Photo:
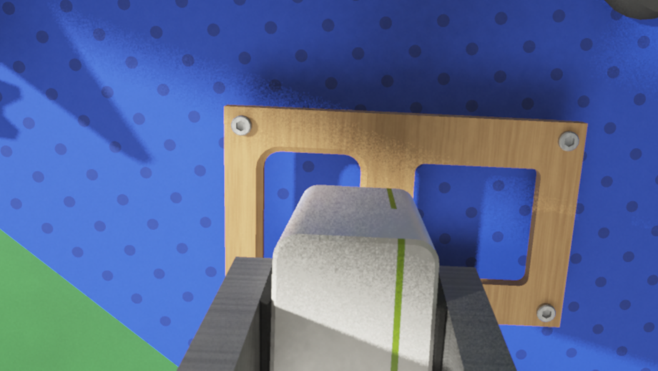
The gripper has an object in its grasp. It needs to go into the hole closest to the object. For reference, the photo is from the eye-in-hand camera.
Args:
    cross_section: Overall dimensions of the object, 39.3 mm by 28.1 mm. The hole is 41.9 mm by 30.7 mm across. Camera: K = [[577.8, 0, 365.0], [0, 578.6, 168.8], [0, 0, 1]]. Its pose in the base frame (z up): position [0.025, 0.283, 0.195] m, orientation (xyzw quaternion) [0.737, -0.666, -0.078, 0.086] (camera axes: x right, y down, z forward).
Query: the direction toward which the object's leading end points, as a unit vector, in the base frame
[-0.08, 0.00, -1.00]

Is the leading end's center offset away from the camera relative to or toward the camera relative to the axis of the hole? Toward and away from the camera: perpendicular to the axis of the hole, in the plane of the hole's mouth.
toward

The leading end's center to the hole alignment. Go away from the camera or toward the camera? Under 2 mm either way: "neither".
away

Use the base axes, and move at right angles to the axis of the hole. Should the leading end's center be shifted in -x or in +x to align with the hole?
-x

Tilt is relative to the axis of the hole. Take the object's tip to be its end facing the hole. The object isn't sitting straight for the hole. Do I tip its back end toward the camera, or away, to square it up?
Away

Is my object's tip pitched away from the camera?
Yes.

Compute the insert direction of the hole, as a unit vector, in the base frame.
[0.00, 0.00, -1.00]
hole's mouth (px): [310, 218]
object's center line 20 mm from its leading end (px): [354, 291]
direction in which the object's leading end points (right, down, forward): [-0.01, -0.15, 0.99]
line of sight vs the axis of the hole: 19°

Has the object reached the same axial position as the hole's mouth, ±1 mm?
no
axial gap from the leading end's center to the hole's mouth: 0.038 m
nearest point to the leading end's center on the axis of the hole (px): [296, 266]
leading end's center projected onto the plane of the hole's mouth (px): [357, 216]
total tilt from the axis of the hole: 5°
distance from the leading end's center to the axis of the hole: 0.015 m
